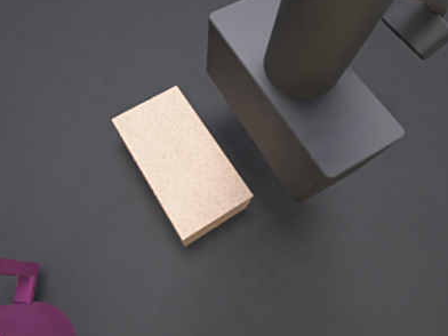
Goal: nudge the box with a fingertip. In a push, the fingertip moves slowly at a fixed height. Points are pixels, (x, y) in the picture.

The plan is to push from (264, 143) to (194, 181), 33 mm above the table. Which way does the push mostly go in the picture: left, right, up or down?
left

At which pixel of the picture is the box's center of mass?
(180, 164)

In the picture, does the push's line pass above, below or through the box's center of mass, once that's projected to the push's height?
Below it

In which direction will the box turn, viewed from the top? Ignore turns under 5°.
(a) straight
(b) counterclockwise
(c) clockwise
c
